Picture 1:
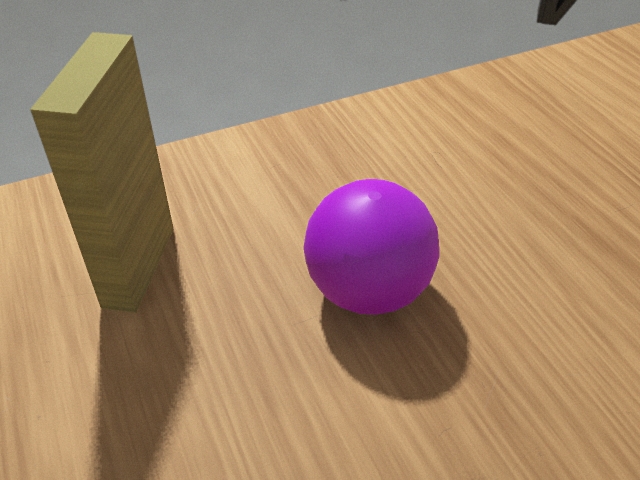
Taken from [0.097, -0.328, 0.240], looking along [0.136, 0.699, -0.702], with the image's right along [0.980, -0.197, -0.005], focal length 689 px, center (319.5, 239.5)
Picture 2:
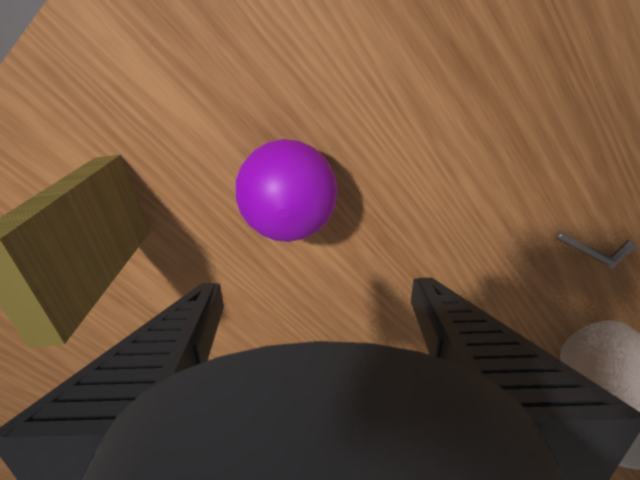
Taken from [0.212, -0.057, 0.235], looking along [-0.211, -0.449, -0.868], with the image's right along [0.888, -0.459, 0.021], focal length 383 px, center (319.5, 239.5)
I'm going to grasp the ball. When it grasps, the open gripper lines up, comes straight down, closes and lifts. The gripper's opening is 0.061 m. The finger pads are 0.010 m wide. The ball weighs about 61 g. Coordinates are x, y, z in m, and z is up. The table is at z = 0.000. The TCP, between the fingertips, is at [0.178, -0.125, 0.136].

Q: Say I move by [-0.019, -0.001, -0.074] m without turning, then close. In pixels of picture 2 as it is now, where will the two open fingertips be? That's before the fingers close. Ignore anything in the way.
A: [221, 218] and [342, 215]

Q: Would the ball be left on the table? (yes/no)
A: yes
